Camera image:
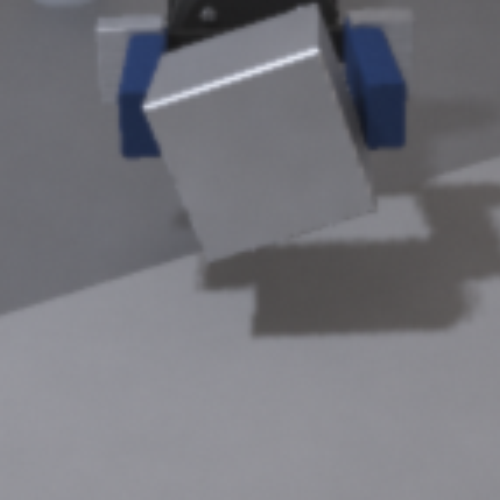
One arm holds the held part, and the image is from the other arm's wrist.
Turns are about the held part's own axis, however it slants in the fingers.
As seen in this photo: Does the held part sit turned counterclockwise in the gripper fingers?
yes
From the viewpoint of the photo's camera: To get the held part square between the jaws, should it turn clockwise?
yes
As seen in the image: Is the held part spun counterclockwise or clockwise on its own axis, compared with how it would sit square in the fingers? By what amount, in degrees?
18.9 deg counterclockwise
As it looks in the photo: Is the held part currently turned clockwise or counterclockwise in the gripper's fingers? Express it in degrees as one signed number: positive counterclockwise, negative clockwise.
18.9
